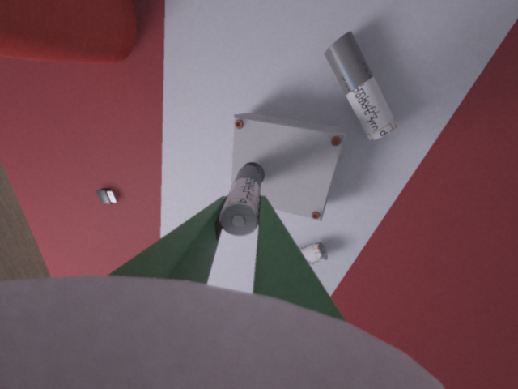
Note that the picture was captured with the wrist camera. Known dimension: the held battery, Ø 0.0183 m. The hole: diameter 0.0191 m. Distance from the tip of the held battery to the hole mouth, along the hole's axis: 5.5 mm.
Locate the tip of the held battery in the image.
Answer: x=249, y=177

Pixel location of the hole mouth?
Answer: x=253, y=174

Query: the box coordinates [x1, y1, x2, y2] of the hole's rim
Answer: [241, 161, 264, 185]

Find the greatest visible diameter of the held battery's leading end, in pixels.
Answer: 24

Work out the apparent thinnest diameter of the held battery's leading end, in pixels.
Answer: 23

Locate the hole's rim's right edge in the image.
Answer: x=264, y=175

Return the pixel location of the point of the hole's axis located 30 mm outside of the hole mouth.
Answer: x=237, y=188

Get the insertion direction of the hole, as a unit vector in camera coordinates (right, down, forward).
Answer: [0.29, -0.41, 0.87]

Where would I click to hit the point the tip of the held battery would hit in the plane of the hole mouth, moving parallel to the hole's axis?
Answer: x=251, y=174

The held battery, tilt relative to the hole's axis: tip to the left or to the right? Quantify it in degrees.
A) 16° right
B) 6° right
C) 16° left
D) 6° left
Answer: C
